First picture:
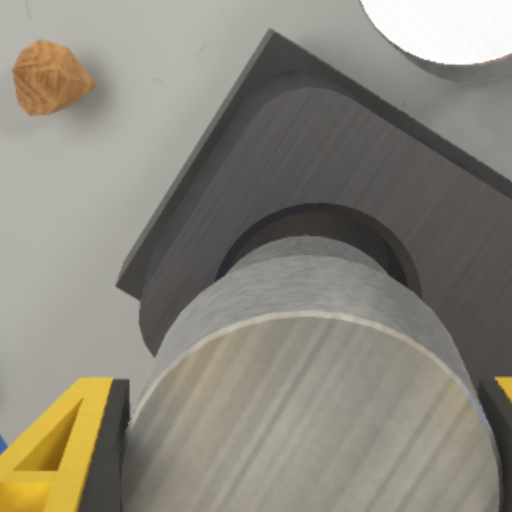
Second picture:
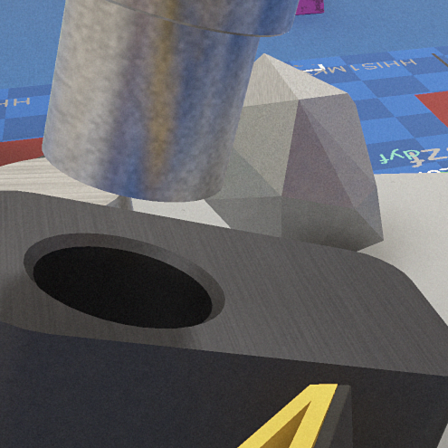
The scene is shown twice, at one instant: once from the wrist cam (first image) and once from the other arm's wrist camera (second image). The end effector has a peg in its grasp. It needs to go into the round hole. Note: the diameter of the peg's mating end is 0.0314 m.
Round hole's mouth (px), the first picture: [316, 305]
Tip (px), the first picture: [306, 333]
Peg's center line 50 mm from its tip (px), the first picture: [307, 471]
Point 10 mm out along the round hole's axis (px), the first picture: [322, 322]
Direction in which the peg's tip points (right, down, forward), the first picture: [0.08, -0.21, 0.97]
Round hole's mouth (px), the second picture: [128, 277]
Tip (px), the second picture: [136, 163]
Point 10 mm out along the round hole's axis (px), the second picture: [142, 231]
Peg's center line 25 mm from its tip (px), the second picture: [163, 30]
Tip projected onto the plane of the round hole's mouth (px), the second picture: [105, 274]
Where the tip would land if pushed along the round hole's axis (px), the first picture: [296, 293]

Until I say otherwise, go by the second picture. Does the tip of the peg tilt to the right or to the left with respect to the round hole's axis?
Right

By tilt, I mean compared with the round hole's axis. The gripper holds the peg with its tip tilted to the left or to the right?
The tip is tilted to the right.

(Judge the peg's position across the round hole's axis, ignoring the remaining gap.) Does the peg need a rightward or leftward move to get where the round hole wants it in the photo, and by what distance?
Rightward, 4.2 mm

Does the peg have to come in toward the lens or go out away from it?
out

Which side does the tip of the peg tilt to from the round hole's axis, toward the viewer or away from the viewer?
Away
